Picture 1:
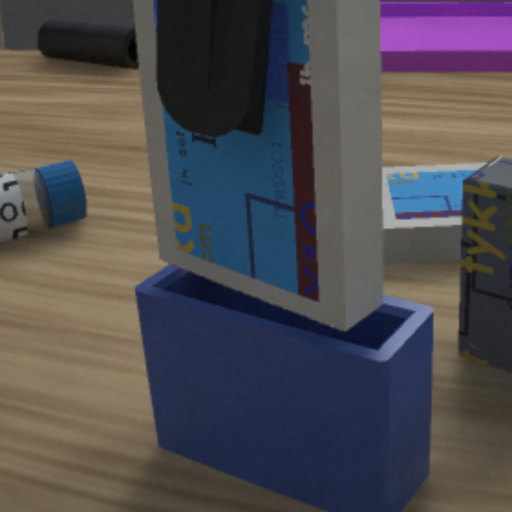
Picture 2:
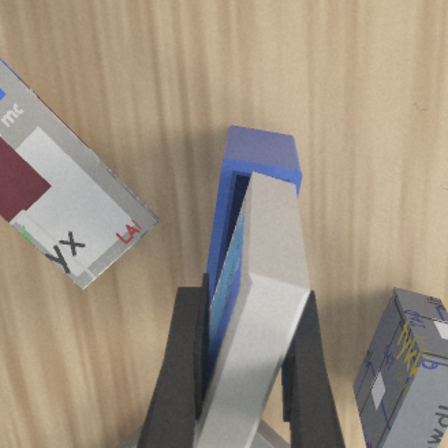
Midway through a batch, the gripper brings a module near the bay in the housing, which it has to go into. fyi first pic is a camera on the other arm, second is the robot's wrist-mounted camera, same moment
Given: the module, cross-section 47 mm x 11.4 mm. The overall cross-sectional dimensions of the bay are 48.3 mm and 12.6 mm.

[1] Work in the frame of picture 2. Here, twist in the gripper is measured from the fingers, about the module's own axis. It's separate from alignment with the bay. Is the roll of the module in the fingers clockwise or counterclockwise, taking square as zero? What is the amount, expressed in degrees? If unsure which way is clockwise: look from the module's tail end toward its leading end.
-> Clockwise, 15°
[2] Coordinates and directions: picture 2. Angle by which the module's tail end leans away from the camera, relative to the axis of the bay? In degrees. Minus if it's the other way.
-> 0
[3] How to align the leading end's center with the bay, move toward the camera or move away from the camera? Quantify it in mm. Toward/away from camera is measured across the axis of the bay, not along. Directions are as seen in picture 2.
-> Away, 3 mm
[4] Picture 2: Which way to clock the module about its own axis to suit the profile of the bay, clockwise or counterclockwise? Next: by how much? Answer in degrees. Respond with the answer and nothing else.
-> Counterclockwise, 8°
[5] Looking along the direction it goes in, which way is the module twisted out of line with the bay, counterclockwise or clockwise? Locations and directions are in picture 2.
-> It's twisted 8° clockwise out of line.
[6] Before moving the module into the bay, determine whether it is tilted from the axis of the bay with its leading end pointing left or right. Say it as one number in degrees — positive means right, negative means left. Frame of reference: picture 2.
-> 0
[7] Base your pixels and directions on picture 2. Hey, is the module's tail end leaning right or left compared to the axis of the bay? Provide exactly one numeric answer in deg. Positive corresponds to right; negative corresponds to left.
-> 0
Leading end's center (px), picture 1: [265, 285]
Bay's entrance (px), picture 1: [278, 299]
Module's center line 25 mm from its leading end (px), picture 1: [257, 165]
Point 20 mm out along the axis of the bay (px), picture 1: [272, 203]
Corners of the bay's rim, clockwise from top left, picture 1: [160, 285], [198, 259], [406, 312], [375, 345]
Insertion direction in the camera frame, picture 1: [0.04, 0.93, 0.37]
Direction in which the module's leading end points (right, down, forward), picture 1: [0.04, 0.93, 0.38]
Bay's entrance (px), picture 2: [245, 265]
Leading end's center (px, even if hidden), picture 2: [247, 258]
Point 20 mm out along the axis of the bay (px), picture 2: [244, 296]
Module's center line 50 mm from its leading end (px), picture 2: [242, 351]
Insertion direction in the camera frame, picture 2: [0.01, -0.48, 0.88]
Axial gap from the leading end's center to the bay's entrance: 2 mm
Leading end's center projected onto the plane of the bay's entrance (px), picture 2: [247, 255]
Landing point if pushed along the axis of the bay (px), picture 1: [266, 295]
